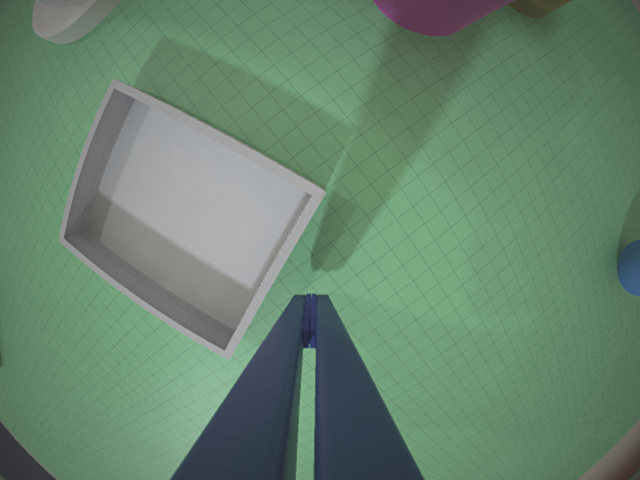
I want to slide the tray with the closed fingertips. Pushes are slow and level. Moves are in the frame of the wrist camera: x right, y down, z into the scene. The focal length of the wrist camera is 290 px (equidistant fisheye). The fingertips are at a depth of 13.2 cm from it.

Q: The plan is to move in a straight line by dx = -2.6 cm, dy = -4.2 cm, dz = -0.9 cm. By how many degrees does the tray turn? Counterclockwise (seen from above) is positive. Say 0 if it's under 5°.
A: 18

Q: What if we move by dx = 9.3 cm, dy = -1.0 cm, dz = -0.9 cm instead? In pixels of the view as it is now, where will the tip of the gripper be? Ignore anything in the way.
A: (501, 277)

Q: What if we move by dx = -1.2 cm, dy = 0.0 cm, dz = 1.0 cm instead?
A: (287, 296)
